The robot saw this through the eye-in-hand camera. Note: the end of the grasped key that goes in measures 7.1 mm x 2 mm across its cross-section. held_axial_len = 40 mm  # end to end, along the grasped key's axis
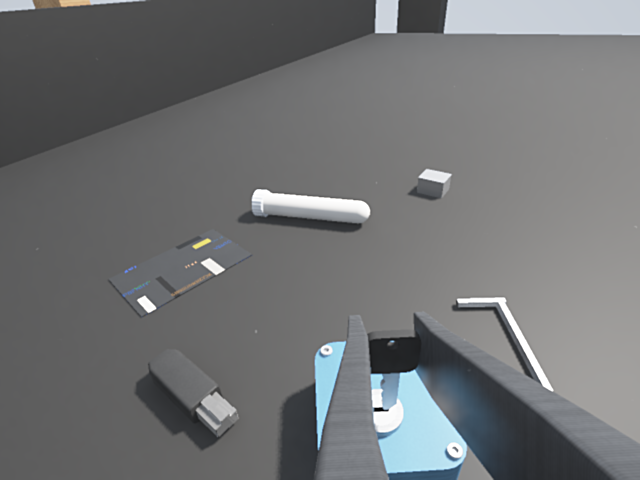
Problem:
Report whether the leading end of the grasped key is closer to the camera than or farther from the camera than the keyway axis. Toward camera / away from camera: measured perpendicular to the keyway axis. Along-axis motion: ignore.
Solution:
Closer
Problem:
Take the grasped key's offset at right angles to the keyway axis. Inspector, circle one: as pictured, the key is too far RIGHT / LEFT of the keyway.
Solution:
Right
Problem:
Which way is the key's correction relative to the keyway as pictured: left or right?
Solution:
Left
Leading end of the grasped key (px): (386, 406)
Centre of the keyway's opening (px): (379, 409)
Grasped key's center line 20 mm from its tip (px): (389, 373)
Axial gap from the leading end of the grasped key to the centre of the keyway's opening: 7 mm
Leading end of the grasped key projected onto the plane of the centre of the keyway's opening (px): (385, 417)
